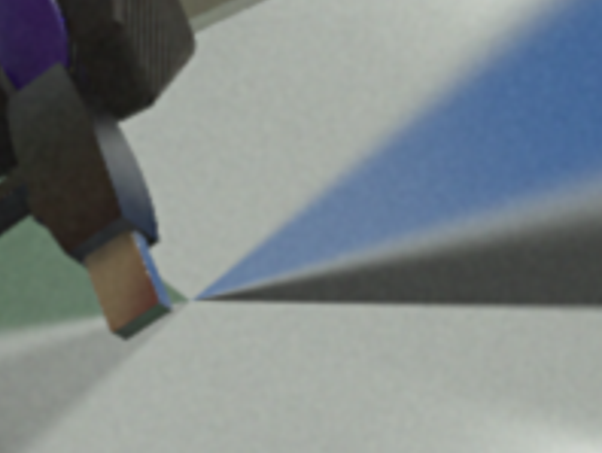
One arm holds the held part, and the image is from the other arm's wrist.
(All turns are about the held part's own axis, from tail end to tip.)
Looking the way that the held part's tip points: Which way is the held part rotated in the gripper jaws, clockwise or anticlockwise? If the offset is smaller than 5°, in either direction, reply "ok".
Clockwise
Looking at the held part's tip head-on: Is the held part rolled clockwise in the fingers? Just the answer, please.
No
